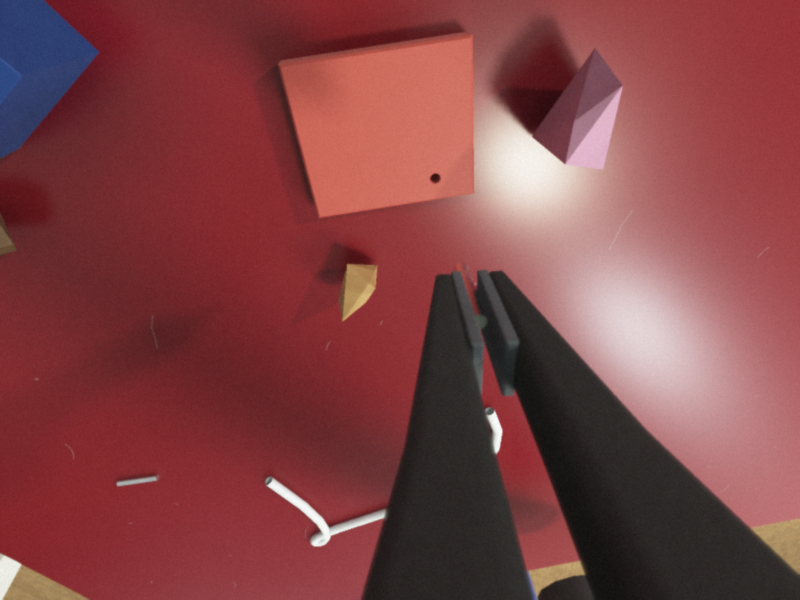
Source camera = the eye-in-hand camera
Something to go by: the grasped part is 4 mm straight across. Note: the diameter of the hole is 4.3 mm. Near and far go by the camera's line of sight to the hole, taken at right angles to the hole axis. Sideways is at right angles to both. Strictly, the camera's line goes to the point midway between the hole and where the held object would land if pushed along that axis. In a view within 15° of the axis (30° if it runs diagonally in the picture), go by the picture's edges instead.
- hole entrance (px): (435, 178)
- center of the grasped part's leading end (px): (460, 269)
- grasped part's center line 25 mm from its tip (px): (476, 316)
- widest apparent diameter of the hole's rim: 10 px
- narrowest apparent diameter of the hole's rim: 9 px
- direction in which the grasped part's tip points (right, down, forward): [-0.01, -0.50, 0.87]
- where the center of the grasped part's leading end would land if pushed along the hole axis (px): (422, 173)
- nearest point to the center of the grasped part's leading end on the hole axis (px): (478, 274)
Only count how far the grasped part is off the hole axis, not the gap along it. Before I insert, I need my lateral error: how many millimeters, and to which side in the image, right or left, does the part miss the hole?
4 mm, left
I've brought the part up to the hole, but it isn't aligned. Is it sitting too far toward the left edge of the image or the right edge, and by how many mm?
The left edge, 4 mm
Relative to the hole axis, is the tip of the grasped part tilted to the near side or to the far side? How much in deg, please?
far side, 9 degrees
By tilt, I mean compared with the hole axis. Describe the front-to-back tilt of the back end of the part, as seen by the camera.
Leaning toward the camera
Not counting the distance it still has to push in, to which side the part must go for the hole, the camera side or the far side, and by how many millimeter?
To the far side, 4 mm.
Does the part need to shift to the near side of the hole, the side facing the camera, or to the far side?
far
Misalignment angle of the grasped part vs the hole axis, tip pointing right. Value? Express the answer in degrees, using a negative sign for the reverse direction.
1
